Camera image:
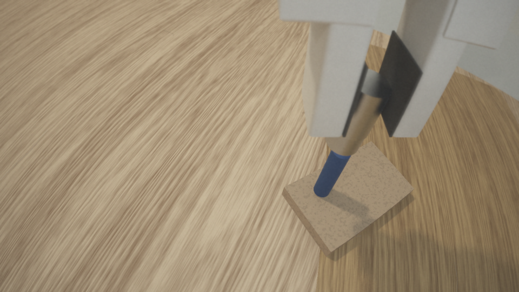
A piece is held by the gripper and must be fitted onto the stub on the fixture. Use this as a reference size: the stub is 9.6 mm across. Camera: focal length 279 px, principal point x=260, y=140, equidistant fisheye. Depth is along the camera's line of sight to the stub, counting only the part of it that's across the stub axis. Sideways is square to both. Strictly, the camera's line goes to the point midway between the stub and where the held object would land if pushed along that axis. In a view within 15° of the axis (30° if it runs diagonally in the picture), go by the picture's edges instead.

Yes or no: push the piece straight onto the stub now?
No. Shift the piece 2 mm to the right and 8 mm away from the viewer. Then guide it straight on.
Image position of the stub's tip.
x=342, y=149
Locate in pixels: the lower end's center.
x=342, y=141
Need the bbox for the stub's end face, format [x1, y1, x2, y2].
[334, 143, 350, 156]
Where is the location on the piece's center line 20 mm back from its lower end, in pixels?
x=359, y=106
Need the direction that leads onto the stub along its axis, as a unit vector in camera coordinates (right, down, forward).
[-0.09, 0.63, 0.77]
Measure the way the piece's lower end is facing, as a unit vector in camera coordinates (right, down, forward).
[-0.10, 0.63, 0.77]
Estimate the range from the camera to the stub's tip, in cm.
13.0 cm
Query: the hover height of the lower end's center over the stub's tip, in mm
13
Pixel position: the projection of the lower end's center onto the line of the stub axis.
x=351, y=131
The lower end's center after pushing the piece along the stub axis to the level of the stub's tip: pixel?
x=333, y=160
